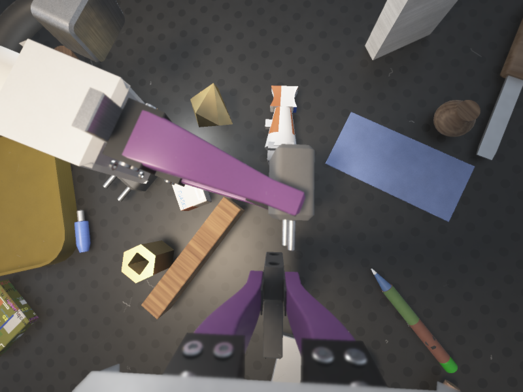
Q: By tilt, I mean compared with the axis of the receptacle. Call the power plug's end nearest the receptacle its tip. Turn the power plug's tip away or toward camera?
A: away

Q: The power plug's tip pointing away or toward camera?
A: toward

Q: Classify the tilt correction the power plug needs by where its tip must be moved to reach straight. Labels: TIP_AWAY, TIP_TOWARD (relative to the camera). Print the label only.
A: TIP_AWAY

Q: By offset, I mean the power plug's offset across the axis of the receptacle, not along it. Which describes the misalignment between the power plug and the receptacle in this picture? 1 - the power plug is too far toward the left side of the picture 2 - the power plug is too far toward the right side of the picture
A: 2
